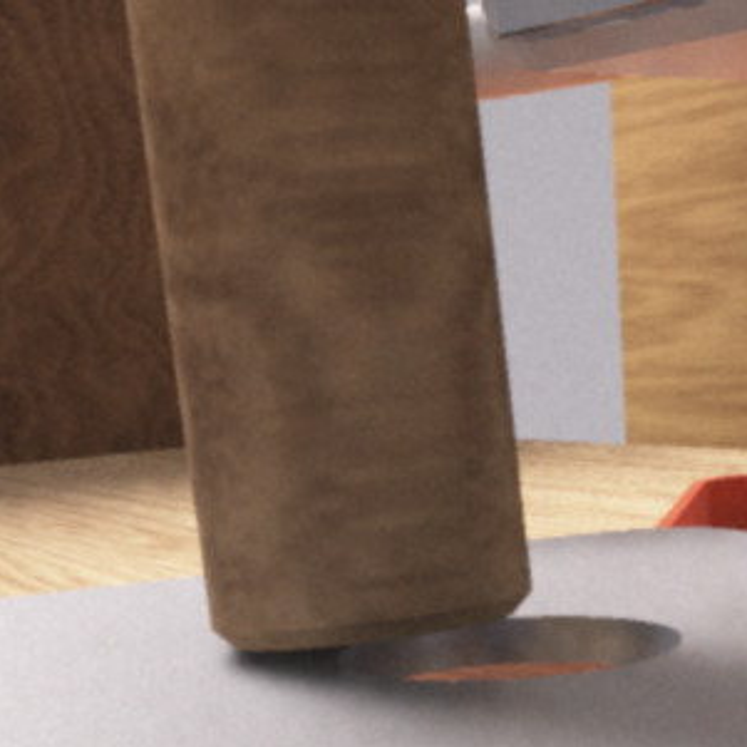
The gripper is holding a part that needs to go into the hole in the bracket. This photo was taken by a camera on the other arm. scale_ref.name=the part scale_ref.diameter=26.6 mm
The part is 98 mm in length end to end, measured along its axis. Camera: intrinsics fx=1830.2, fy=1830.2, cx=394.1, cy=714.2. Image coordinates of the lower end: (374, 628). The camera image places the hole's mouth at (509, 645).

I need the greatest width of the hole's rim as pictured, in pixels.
344 px
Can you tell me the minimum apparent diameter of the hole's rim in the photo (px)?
62 px
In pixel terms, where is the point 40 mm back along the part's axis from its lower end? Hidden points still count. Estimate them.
(312, 130)
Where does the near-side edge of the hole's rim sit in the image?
(518, 678)
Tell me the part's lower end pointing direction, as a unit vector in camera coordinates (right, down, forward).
[0.12, 0.98, 0.13]
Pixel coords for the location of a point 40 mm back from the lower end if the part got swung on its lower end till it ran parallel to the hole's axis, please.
(336, 122)
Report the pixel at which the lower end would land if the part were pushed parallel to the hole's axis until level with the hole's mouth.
(375, 643)
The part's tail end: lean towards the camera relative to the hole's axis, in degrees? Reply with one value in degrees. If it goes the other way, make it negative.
-4.5
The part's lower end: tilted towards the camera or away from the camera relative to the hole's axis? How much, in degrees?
towards, 4.5°
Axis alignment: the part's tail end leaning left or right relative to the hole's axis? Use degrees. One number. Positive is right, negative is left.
-3.0
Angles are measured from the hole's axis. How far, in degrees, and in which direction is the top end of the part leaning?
3.0° to the left
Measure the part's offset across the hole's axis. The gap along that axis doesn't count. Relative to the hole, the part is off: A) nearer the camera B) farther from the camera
B
